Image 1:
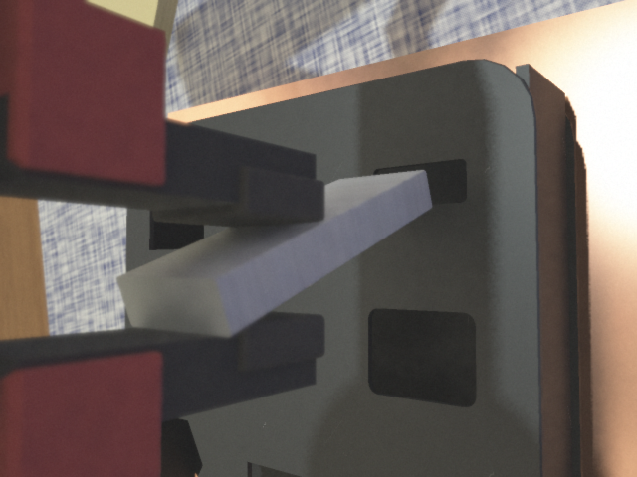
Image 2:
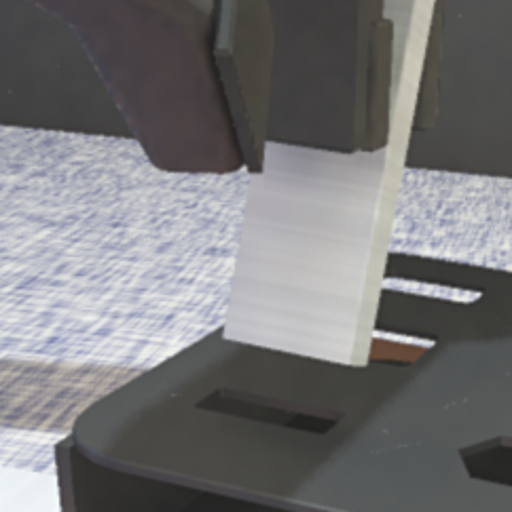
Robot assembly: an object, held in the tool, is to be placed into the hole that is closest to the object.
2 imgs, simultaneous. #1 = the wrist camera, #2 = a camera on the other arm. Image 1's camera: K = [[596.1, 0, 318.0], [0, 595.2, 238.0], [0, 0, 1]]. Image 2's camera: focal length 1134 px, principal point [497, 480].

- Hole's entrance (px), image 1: [417, 184]
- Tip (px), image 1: [382, 193]
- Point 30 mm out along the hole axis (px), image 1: [347, 168]
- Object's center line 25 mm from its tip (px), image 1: [321, 225]
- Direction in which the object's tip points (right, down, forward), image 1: [0.58, -0.32, 0.75]
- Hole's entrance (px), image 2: [270, 410]
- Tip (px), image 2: [294, 351]
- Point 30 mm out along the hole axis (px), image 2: [269, 247]
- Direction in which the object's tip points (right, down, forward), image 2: [-0.20, 0.97, 0.12]
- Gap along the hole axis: 10.9 mm
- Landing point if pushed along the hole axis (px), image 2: [294, 407]
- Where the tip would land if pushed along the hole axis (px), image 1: [405, 197]
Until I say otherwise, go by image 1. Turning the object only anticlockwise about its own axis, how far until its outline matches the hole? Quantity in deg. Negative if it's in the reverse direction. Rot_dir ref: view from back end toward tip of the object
0.0
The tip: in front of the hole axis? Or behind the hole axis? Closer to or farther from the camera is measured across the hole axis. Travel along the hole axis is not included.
Behind
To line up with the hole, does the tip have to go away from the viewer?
No
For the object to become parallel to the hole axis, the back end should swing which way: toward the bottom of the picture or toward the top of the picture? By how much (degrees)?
Up, 20.4°
